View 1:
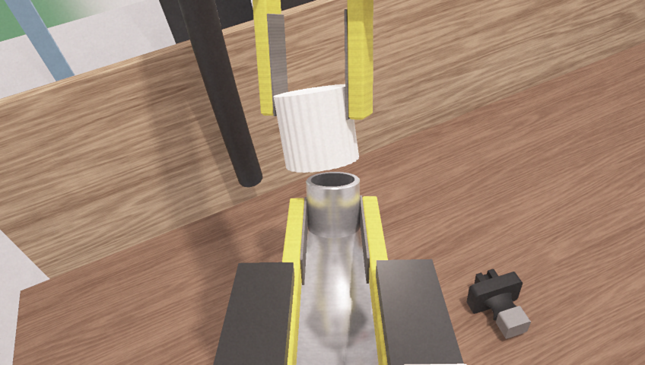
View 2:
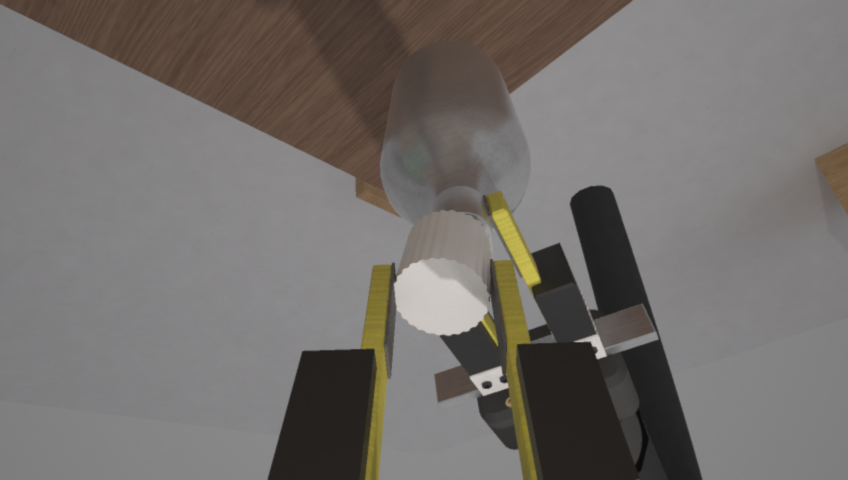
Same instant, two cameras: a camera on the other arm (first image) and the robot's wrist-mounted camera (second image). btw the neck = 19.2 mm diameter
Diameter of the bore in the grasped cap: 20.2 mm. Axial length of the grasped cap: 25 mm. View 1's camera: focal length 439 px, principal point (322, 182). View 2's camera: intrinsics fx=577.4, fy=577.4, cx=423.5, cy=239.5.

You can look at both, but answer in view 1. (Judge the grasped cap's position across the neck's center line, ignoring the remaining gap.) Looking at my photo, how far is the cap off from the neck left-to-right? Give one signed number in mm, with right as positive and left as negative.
-4 mm

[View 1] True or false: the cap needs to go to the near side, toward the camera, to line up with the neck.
True

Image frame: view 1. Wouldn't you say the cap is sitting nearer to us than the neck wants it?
No

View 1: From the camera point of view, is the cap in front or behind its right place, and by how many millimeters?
Behind, 2 mm

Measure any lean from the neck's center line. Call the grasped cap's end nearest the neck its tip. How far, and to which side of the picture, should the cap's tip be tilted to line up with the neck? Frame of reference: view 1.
7° to the left

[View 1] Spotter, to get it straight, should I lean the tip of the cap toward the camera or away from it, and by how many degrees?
Away from the camera, 3°

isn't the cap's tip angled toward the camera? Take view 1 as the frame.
yes

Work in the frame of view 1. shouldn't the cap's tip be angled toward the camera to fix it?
no
